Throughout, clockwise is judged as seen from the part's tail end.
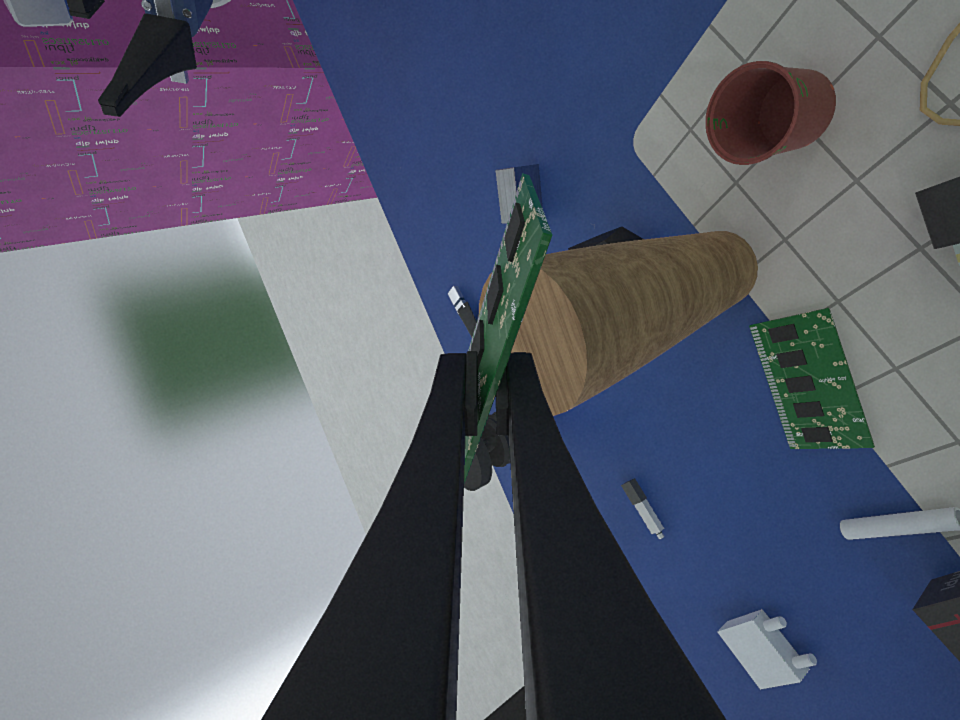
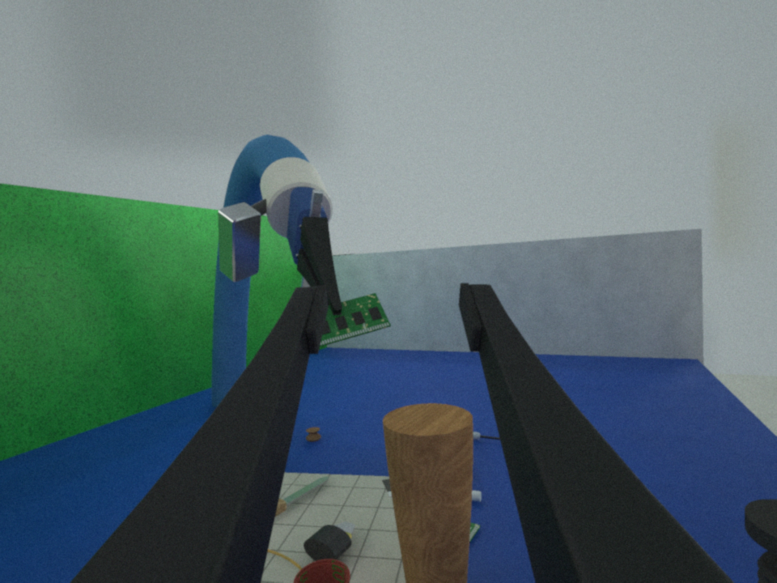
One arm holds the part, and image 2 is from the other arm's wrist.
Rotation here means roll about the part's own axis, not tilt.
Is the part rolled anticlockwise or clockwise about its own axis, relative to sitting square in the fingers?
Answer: clockwise
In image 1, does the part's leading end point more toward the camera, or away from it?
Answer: away
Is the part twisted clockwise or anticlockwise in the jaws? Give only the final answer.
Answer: clockwise
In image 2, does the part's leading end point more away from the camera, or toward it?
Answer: toward
